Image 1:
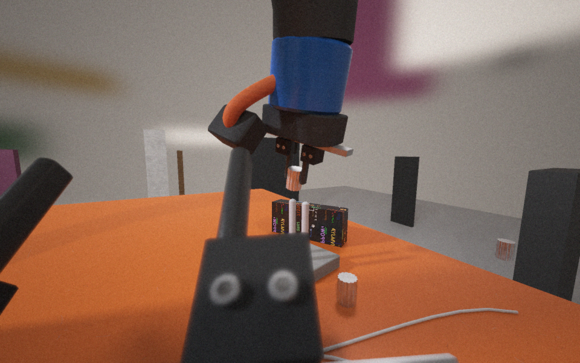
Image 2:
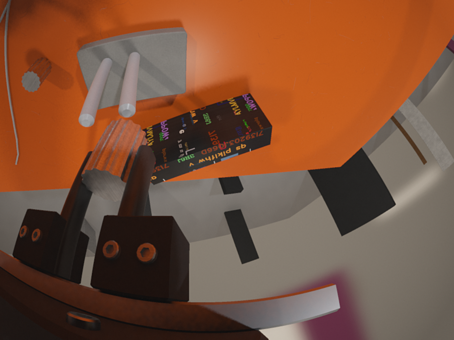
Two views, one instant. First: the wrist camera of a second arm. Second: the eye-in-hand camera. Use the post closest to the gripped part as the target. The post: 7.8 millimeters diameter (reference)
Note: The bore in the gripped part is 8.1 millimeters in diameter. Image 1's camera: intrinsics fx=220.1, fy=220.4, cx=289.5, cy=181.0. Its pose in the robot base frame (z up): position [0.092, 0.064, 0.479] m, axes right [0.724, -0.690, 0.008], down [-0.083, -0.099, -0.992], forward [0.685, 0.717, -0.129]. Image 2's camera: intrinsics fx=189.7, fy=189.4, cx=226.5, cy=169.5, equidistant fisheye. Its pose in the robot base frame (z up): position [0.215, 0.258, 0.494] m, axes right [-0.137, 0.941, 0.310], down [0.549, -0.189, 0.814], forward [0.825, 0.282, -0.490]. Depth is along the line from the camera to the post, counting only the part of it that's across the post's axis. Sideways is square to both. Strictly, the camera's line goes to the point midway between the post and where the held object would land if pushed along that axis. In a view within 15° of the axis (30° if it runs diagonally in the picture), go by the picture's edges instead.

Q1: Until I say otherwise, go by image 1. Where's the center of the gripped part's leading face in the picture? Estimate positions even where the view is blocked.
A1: (293, 187)

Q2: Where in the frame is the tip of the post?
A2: (292, 199)

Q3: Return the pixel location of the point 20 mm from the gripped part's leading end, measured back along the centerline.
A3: (295, 171)

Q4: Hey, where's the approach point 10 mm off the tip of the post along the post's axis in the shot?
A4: (292, 190)

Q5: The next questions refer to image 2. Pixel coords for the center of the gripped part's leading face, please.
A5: (126, 136)

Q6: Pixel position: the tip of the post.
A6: (126, 113)

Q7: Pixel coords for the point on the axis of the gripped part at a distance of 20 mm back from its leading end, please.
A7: (108, 177)

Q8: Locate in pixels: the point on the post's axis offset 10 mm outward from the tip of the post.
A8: (125, 128)

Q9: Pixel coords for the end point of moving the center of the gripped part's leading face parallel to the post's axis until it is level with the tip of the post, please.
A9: (127, 115)

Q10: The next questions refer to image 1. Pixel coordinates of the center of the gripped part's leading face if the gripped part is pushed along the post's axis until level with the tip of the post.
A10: (293, 199)

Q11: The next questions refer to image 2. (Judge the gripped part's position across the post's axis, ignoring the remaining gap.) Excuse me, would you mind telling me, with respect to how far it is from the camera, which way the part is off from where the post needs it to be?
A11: Too far from the camera

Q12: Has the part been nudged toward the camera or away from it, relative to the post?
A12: Away from it

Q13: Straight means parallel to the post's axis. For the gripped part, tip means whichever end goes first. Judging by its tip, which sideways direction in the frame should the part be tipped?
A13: Left

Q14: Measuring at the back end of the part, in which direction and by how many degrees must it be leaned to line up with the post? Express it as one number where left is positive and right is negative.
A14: -17°

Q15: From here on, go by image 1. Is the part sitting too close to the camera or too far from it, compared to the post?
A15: Too far

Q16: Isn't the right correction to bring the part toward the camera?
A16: Yes
